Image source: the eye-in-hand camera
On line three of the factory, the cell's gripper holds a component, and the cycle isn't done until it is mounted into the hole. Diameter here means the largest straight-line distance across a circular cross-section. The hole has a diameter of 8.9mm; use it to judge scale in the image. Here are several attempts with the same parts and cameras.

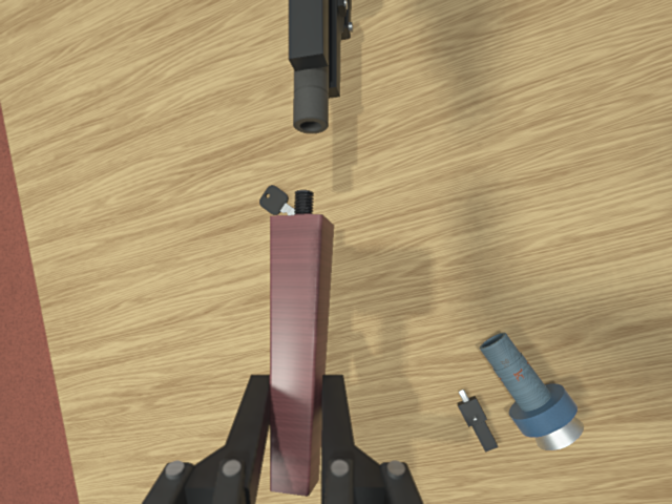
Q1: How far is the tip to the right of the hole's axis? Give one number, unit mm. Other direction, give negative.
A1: -2
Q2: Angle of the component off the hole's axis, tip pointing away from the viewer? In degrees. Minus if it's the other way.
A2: -1
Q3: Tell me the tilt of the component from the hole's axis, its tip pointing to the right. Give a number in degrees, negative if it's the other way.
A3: 1
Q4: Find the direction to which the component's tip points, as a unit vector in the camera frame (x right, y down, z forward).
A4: [0.02, -0.99, 0.13]
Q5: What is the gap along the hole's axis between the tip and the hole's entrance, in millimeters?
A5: 28 mm

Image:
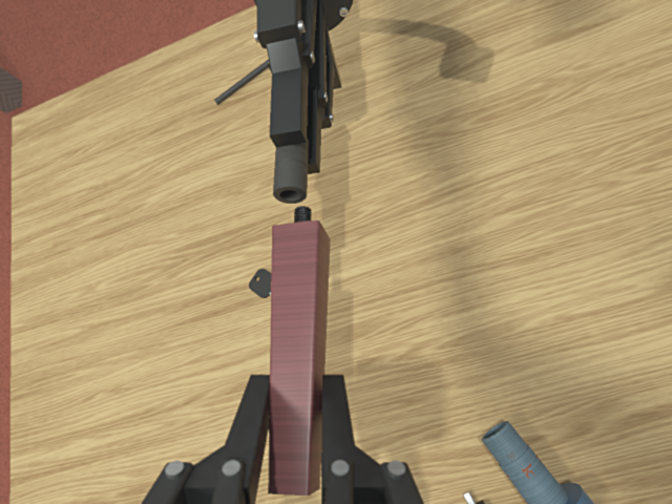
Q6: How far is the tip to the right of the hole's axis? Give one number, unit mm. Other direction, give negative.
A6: 6
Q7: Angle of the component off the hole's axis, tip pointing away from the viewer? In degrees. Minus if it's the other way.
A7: 0
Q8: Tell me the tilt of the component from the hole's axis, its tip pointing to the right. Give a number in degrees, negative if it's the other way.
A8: 0
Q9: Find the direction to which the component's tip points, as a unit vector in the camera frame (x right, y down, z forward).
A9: [0.00, -0.93, 0.38]
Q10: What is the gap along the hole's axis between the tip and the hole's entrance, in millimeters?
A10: 1 mm

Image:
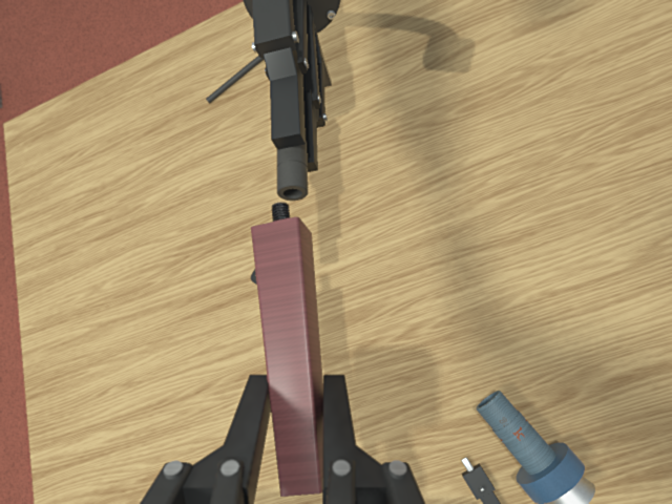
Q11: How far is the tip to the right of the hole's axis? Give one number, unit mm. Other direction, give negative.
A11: -6
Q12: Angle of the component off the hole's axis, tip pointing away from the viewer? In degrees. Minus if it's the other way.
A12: -2
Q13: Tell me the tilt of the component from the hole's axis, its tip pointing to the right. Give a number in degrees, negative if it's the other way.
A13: -4
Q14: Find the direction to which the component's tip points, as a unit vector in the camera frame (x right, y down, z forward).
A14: [-0.12, -0.94, 0.31]
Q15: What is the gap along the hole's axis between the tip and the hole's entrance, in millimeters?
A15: 10 mm

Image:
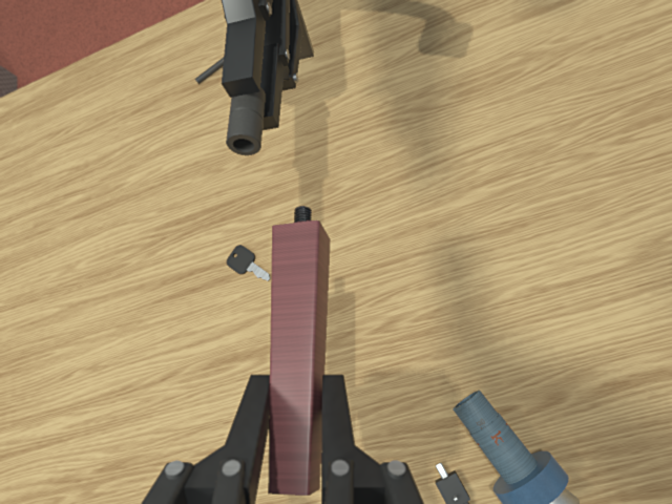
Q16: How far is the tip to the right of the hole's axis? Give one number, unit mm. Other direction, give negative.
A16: 27
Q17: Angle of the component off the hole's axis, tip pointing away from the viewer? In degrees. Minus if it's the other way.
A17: 0
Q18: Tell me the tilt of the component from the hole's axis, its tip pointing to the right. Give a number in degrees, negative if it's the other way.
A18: 0
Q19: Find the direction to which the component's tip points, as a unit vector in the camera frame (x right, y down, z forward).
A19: [0.00, -0.93, 0.38]
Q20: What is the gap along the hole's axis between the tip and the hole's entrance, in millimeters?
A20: 19 mm

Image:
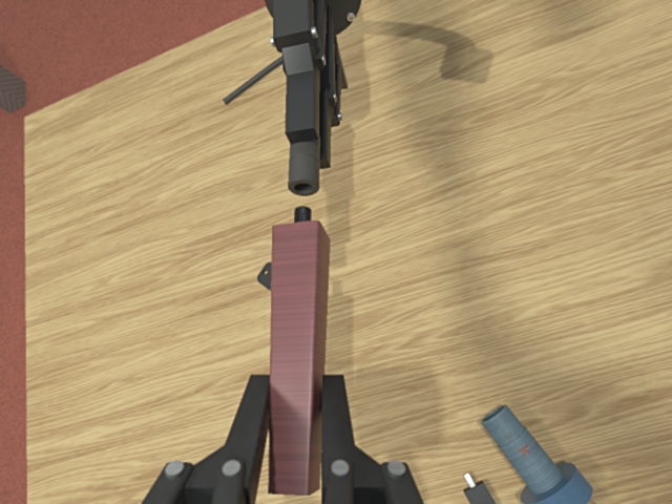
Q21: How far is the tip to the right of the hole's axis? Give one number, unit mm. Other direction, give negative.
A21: 0
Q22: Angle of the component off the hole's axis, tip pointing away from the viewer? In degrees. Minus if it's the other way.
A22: 0
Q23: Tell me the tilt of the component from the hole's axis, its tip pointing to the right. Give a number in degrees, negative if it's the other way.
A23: 0
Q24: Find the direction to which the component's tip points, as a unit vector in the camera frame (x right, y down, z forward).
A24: [0.00, -0.93, 0.38]
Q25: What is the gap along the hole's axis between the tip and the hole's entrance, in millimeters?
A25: 11 mm

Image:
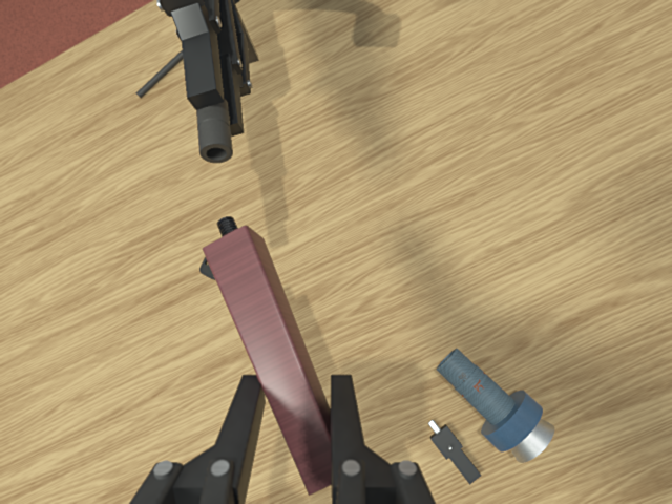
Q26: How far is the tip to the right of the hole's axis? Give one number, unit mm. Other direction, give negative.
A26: 1
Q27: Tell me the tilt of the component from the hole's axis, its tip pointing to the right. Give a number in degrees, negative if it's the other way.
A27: -15
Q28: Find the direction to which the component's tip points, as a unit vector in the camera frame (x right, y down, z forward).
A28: [-0.42, -0.85, 0.31]
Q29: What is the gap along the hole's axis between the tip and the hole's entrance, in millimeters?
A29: 30 mm

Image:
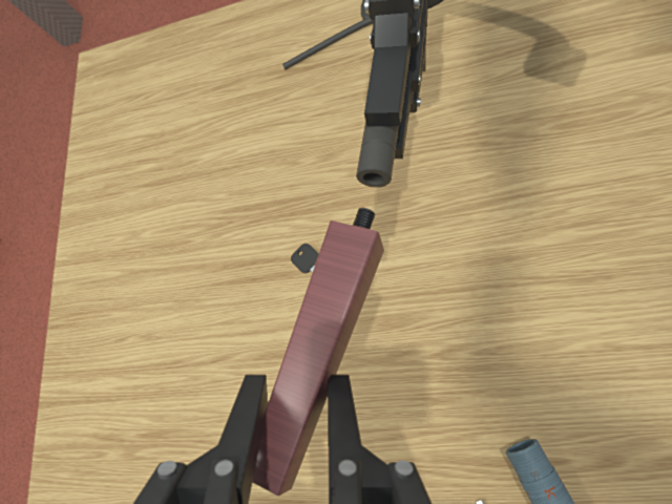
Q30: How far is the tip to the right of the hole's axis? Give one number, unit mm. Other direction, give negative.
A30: -1
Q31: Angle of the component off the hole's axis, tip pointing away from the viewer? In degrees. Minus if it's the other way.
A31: -3
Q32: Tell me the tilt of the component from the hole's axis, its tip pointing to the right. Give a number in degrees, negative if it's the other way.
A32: 10
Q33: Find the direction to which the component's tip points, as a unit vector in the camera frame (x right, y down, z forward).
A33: [0.34, -0.90, 0.26]
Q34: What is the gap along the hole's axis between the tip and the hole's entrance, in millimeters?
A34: 10 mm

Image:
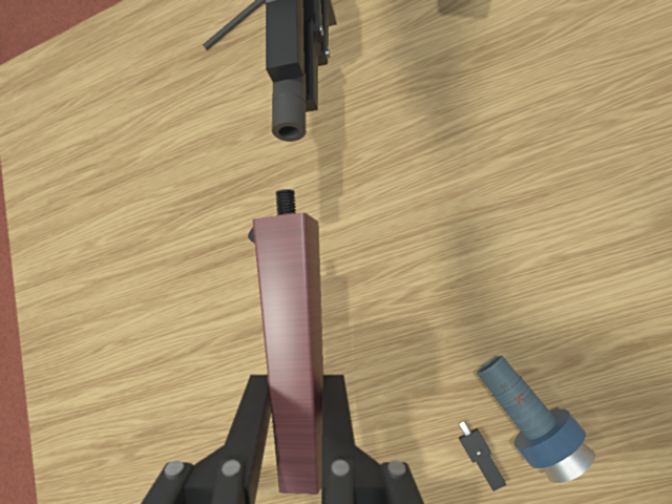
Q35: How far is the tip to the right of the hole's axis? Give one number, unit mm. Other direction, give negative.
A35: -1
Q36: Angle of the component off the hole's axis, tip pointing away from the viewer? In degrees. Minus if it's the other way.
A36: -10
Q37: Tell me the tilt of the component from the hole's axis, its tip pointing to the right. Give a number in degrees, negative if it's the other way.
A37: -4
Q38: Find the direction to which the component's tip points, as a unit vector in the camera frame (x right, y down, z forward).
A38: [-0.07, -0.99, 0.10]
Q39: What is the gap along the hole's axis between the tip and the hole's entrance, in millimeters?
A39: 28 mm
